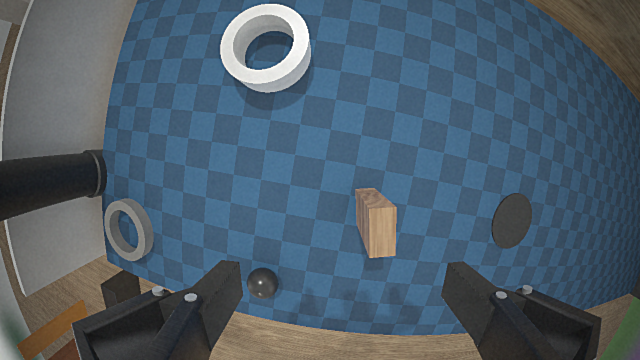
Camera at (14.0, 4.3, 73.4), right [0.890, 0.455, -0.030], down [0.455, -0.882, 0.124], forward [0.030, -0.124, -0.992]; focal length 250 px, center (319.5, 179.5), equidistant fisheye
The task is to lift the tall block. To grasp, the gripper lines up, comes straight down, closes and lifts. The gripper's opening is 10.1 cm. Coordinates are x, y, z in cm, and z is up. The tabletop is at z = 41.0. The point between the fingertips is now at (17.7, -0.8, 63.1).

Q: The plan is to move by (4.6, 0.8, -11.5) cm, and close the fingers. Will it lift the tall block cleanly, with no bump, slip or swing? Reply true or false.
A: true

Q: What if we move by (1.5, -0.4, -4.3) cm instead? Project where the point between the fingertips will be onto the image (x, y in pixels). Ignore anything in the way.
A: (358, 264)

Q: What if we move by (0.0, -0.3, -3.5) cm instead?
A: (339, 259)

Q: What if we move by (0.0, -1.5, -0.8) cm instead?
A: (330, 299)
